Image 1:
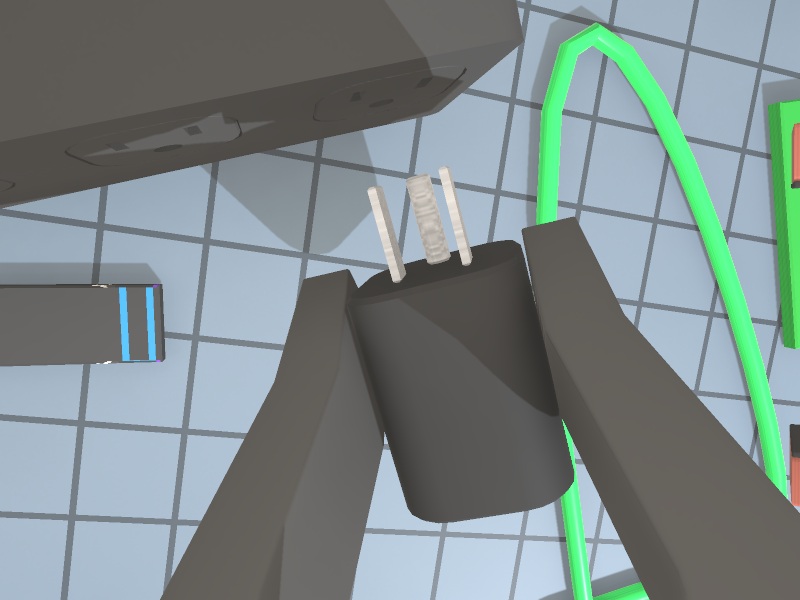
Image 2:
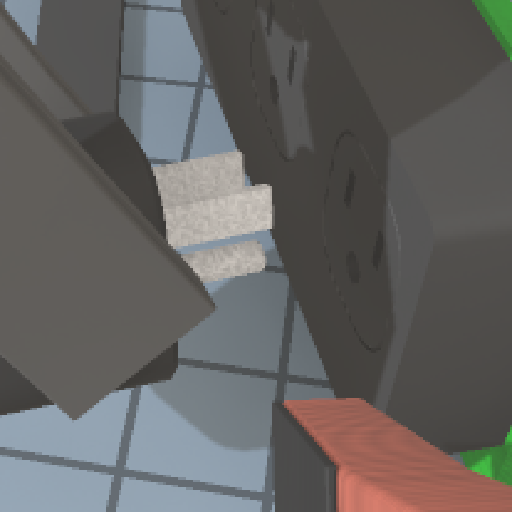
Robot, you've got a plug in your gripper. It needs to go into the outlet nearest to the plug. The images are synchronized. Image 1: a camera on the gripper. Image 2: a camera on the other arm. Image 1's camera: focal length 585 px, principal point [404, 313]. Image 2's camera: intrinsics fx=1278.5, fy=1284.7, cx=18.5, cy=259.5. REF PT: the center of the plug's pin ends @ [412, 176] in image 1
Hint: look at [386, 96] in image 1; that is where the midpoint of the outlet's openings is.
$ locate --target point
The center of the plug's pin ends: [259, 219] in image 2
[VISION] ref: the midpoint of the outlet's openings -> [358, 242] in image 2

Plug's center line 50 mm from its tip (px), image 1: [478, 424]
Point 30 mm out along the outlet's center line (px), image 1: [421, 248]
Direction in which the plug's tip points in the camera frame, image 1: [-0.27, -0.94, -0.20]
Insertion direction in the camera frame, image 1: [-0.23, -0.96, -0.17]
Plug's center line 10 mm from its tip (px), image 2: [193, 232]
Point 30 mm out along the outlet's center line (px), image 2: [165, 272]
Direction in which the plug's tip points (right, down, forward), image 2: [0.98, -0.20, 0.07]
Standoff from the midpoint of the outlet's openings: 16.2 mm
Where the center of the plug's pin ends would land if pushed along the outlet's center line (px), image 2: [366, 202]
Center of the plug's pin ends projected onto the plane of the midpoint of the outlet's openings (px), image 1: [391, 85]
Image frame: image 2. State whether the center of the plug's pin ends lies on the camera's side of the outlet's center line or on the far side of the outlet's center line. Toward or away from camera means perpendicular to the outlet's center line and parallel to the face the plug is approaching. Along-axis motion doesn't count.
Camera's side
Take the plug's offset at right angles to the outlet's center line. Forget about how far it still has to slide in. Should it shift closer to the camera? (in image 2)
No
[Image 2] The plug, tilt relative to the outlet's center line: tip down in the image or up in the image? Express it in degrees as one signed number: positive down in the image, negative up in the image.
-2.7
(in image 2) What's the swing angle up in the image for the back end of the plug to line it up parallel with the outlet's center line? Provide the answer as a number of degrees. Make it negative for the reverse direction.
2.7
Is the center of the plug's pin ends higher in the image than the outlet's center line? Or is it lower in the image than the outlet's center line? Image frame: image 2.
Higher
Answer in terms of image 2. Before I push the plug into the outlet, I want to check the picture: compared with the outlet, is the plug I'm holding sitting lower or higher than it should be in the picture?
higher
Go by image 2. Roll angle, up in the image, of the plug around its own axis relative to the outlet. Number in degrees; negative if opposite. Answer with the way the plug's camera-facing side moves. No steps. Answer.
21.4
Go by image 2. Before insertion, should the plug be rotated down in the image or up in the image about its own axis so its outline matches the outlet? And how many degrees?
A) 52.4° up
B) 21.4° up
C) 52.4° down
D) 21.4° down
D
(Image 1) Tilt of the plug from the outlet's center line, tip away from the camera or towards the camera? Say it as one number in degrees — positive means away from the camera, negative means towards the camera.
-2.0
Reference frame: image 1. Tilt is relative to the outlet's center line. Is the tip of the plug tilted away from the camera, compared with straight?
No
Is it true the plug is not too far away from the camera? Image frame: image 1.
Yes
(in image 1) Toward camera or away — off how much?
8.1 mm toward the camera.
